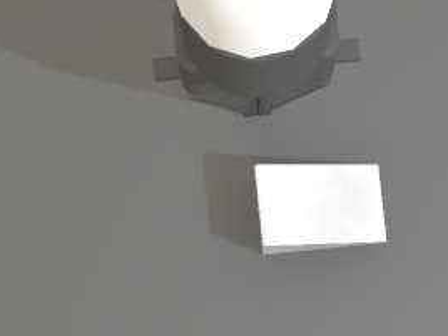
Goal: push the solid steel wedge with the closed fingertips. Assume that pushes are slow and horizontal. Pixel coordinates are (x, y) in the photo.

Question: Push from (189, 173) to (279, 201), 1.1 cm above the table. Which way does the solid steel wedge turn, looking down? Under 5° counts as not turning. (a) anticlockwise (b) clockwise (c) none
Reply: c

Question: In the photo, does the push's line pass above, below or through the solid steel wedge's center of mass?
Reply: Through it

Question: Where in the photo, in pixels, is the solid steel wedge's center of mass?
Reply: (303, 208)
